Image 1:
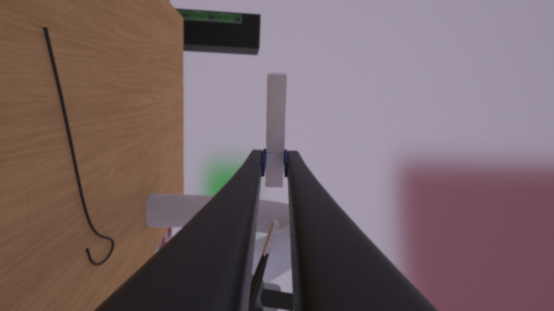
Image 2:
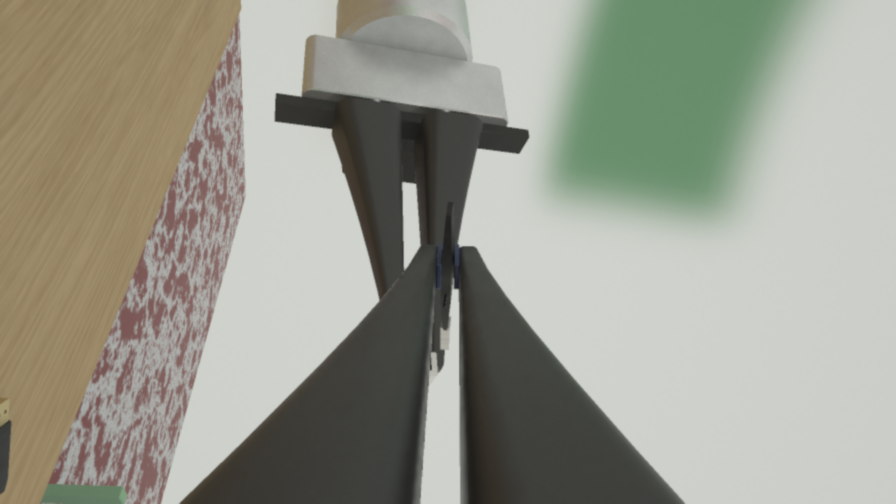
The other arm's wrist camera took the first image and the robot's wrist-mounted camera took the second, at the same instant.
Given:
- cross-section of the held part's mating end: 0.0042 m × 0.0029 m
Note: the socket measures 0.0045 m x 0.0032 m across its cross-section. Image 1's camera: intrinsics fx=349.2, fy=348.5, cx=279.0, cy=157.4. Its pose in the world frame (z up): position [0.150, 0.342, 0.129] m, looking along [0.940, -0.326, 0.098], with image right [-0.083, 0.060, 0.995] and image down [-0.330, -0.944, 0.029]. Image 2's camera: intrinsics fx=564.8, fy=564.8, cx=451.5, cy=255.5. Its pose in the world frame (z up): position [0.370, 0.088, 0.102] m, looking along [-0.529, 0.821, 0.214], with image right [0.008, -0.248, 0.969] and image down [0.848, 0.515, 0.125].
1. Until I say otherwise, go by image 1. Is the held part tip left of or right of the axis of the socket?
Right
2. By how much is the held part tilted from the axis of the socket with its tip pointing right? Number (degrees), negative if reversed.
15
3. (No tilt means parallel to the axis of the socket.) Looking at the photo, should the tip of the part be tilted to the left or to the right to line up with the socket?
To the left.
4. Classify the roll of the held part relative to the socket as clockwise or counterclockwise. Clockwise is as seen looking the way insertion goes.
Clockwise
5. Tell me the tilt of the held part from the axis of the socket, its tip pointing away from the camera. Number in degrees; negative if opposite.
1
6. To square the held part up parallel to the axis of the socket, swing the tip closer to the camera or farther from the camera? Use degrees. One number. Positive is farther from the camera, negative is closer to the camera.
-1
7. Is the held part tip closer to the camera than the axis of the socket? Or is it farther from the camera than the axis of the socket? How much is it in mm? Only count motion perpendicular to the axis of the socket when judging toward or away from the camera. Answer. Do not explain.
Farther, 0.6 mm
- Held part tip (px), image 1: (276, 222)
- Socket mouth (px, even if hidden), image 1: (274, 183)
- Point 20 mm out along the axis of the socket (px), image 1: (273, 222)
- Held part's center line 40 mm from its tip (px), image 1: (253, 290)
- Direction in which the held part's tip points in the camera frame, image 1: [0.28, -0.91, -0.30]
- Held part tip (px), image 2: (445, 344)
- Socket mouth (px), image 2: (426, 363)
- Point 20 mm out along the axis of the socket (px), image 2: (440, 342)
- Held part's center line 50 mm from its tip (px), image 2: (447, 269)
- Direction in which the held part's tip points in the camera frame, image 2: [-0.02, 0.52, 0.85]
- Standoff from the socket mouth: 20.5 mm
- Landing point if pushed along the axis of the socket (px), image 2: (430, 365)
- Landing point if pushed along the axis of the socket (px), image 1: (277, 182)
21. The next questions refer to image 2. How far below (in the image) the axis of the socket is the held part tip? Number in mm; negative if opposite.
0.5
